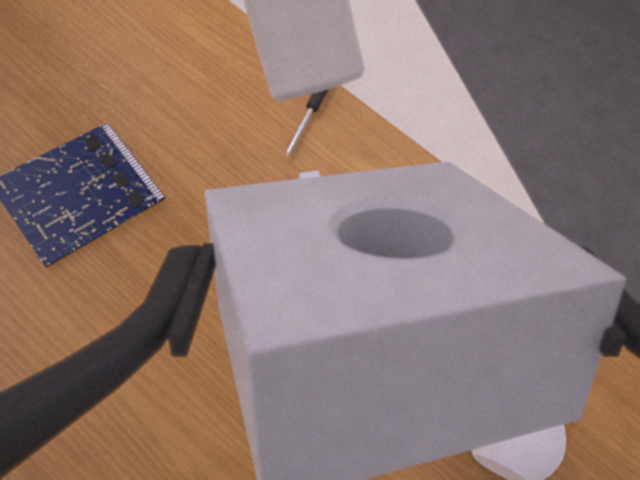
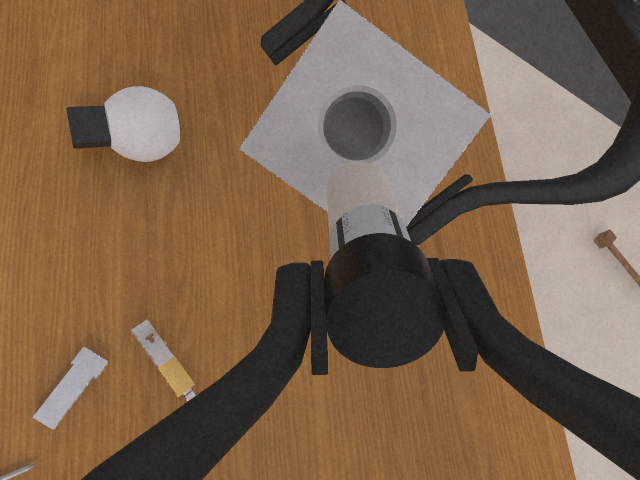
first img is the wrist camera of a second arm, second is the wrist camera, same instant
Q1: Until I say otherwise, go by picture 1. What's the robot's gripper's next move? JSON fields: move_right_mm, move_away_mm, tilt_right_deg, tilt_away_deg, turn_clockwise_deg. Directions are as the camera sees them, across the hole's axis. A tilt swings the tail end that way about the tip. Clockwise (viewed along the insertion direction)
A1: {"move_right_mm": 13.4, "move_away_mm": -9.5, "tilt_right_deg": 15, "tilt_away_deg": -8, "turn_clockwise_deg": 0}
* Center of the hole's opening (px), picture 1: (395, 224)
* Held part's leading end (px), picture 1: (319, 88)
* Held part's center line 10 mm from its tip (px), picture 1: (303, 26)
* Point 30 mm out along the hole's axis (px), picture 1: (408, 35)
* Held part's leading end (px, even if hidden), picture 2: (357, 190)
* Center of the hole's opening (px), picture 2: (357, 126)
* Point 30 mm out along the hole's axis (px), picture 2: (363, 122)
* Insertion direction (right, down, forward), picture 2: [0.02, -0.19, 0.98]
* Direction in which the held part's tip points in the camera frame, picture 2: [-0.02, -0.47, 0.88]
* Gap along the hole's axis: 20.4 mm
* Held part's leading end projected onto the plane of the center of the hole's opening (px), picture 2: (354, 183)
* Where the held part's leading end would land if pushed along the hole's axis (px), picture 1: (320, 200)
